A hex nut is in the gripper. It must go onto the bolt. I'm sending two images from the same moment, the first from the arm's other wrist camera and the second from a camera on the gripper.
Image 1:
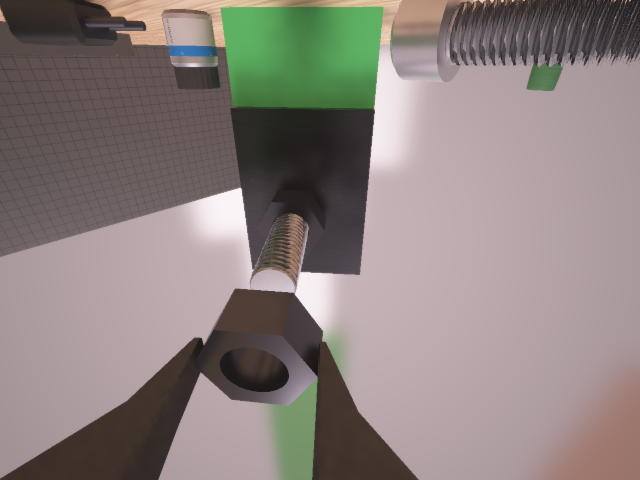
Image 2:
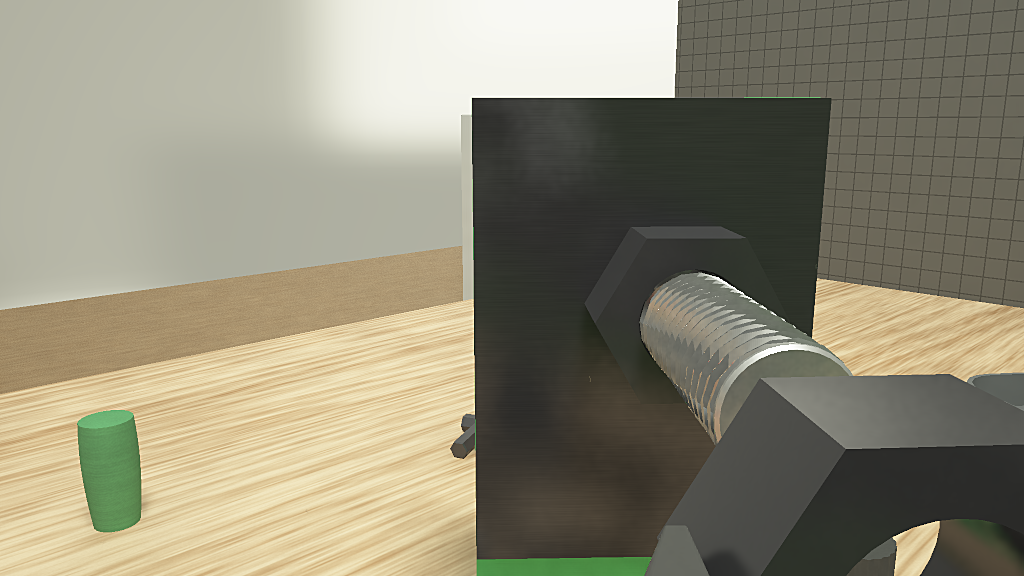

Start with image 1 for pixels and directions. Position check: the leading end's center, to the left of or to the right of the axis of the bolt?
Right
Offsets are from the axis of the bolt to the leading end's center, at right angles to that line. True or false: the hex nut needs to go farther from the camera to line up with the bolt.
True
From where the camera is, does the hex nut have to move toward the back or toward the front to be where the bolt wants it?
back
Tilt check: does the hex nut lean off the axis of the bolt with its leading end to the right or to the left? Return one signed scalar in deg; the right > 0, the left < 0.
2
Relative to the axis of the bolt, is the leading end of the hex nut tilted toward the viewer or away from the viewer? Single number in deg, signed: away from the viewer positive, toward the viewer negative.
-1
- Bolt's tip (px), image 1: (272, 287)
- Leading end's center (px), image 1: (268, 326)
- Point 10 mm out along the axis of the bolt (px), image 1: (268, 301)
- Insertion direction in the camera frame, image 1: [0.07, -0.51, 0.86]
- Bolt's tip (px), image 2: (790, 418)
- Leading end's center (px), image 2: (840, 530)
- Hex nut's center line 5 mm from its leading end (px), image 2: (861, 552)
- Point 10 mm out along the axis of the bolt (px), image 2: (817, 444)
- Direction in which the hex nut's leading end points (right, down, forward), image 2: [-0.06, -0.20, 0.98]
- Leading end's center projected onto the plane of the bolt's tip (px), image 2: (761, 438)
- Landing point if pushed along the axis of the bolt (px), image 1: (280, 282)
